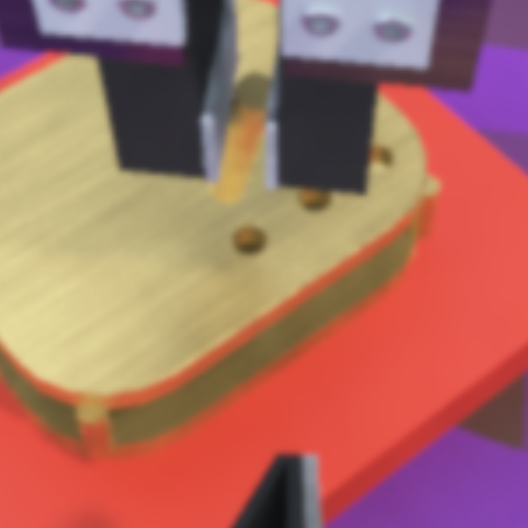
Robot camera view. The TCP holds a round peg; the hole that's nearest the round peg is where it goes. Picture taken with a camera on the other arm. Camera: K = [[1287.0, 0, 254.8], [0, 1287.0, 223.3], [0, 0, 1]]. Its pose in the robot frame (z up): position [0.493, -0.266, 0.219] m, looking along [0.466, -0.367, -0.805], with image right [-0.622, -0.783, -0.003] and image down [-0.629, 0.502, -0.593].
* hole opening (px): (249, 240)
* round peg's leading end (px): (226, 186)
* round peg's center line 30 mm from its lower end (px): (248, 115)
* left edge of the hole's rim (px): (231, 240)
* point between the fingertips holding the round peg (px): (252, 123)
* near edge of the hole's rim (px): (249, 254)
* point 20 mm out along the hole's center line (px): (248, 167)
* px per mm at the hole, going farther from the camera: 4.7
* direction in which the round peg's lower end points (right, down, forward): [-0.13, 0.32, 0.94]
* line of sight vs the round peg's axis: 21.2 deg
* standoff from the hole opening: 12.1 mm
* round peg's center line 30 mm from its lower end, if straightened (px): (222, 62)

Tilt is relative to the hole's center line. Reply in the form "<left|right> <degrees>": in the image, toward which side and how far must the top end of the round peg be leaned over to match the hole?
left 7.2

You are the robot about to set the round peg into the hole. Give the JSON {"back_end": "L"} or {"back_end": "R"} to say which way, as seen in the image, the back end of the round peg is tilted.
{"back_end": "R"}

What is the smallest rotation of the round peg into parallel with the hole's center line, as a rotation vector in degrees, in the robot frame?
[5, 19, 0]

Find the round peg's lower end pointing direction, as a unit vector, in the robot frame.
[0.32, -0.08, -0.94]

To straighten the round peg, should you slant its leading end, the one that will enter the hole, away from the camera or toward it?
toward

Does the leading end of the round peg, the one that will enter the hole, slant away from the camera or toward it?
away

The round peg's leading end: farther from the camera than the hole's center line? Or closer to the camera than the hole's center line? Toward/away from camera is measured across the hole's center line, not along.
farther

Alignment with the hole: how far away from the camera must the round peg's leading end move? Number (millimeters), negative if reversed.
-2.4
